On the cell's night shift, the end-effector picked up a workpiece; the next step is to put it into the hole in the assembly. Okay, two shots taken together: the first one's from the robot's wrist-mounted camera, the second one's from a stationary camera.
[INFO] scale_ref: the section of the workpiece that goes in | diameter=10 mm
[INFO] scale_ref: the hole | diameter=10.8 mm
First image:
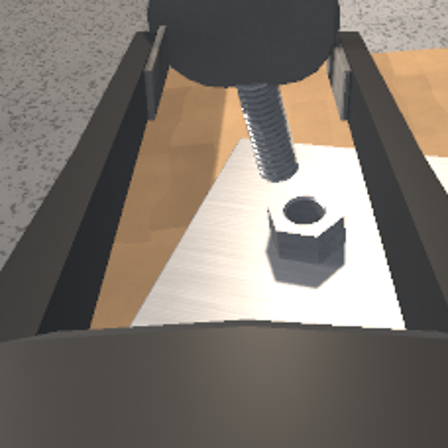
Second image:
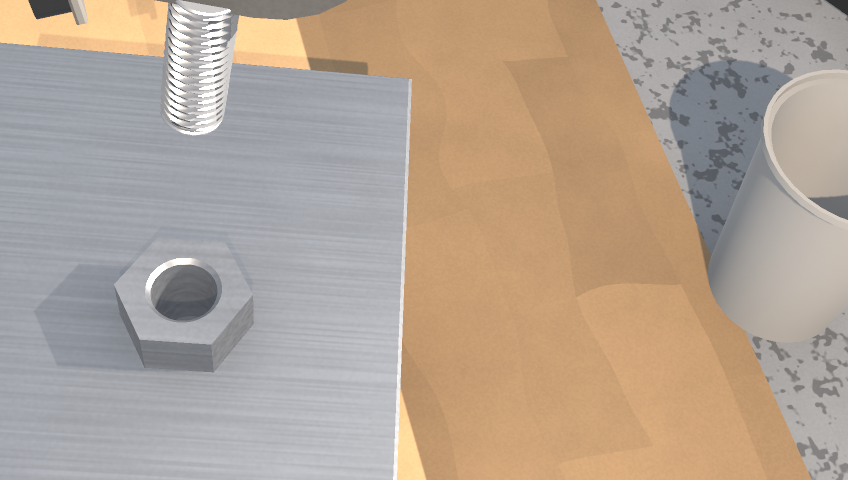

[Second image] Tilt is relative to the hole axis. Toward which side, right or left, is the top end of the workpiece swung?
right
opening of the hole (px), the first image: [304, 209]
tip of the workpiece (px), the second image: [192, 112]
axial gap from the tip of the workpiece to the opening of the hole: 0.0254 m

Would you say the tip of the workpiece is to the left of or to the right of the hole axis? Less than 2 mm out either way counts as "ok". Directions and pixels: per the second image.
right
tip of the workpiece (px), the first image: [279, 170]

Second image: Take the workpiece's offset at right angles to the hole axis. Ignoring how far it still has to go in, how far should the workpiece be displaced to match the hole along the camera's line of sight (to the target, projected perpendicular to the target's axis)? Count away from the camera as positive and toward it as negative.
-16.2 mm

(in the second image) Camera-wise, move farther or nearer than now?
Nearer
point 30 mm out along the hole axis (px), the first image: [296, 118]
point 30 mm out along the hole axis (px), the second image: [171, 182]
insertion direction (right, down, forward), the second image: [-0.11, 0.56, 0.82]
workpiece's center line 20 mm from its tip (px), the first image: [261, 100]
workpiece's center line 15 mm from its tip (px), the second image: [199, 45]

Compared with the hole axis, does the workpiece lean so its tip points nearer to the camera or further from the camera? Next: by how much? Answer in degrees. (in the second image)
1 degree nearer
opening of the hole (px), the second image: [183, 289]
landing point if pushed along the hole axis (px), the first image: [288, 251]
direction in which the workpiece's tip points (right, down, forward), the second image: [-0.23, 0.58, 0.78]
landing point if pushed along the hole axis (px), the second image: [199, 206]
